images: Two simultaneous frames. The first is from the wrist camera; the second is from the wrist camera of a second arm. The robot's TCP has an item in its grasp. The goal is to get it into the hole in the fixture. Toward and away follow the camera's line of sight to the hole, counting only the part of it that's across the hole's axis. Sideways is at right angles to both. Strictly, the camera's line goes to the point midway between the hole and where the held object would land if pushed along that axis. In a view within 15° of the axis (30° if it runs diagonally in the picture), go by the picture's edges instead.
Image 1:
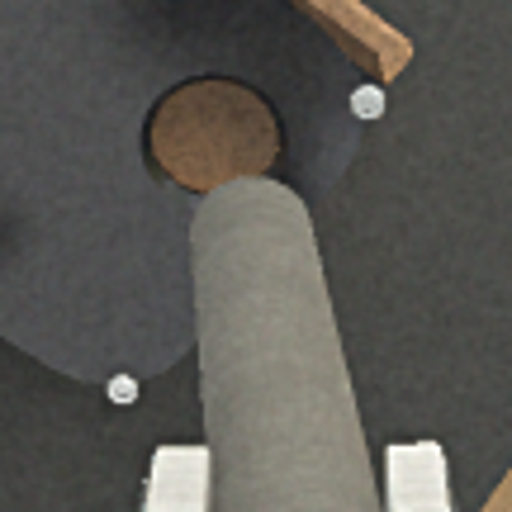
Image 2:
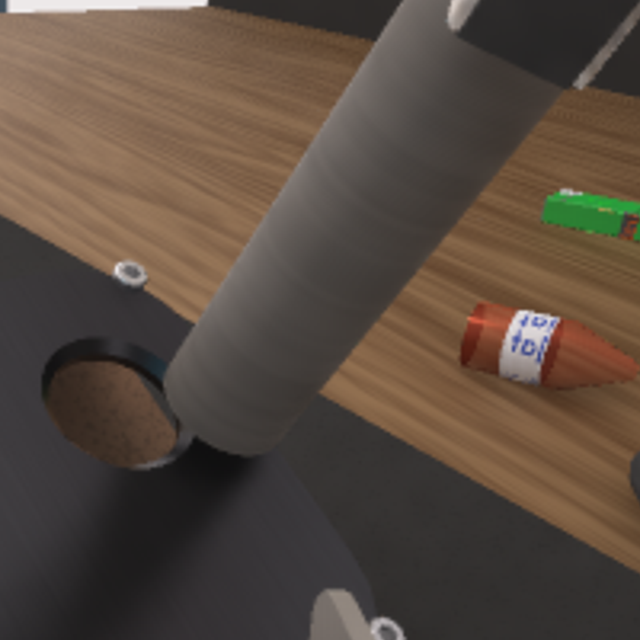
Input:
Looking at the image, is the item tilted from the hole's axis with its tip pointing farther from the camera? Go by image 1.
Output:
no

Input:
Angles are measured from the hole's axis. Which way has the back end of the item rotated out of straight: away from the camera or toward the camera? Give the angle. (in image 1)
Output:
Away from the camera, 2°

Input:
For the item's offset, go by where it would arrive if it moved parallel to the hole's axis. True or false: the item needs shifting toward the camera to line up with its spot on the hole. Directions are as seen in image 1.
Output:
True

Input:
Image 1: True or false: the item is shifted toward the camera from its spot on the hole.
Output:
False
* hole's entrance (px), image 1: [214, 144]
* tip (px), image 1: [250, 231]
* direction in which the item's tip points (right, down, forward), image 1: [-0.14, -0.35, 0.93]
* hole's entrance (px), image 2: [120, 400]
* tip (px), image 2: [224, 402]
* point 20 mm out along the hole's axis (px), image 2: [164, 319]
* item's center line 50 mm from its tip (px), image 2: [400, 159]
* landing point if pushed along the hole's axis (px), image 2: [214, 417]
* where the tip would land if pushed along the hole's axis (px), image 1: [250, 221]
